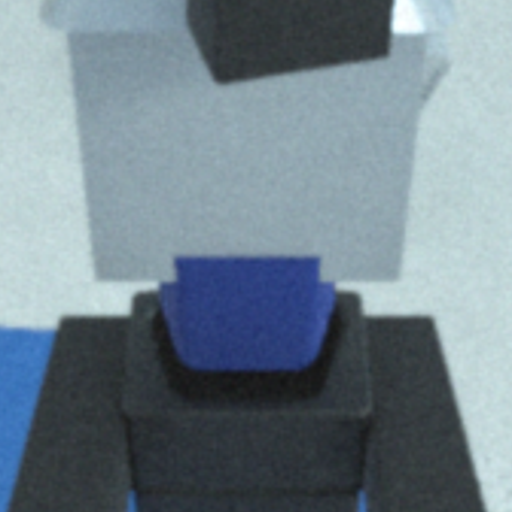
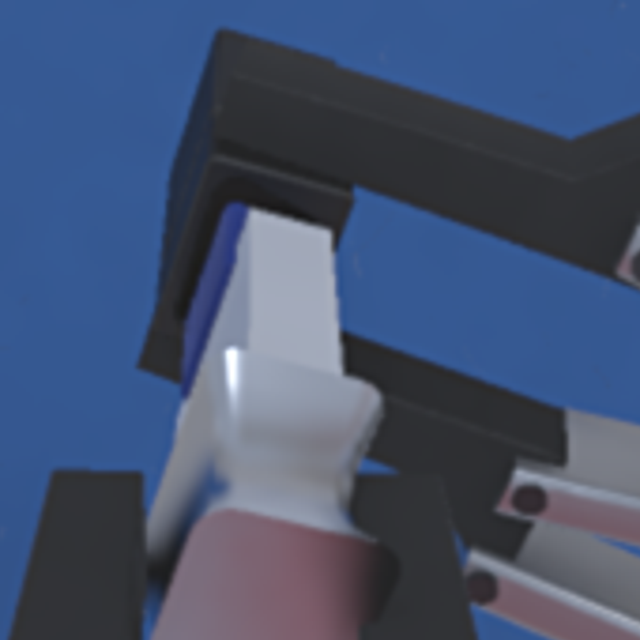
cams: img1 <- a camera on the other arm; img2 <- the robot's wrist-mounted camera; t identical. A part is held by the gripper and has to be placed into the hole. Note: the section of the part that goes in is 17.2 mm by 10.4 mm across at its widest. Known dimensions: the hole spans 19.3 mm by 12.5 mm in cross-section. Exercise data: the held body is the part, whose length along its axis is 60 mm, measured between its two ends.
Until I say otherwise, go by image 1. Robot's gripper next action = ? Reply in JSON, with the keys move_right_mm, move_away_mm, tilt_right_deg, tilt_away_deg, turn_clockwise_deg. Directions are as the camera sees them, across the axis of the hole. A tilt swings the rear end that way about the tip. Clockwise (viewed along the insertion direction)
{"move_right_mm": -0.1, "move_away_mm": -0.1, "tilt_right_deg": 0, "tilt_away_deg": 0, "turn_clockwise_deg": 0}
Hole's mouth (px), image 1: (246, 347)
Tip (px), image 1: (247, 330)
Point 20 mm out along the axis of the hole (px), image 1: (246, 191)
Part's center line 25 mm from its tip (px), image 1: (247, 122)
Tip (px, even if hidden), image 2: (251, 277)
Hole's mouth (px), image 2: (251, 266)
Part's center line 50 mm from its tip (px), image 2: (248, 585)
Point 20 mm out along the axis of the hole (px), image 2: (251, 367)
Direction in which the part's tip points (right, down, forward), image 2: [0.00, -0.58, 0.81]
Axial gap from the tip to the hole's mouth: 2 mm
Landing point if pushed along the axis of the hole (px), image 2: (251, 266)
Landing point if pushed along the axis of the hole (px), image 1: (247, 347)
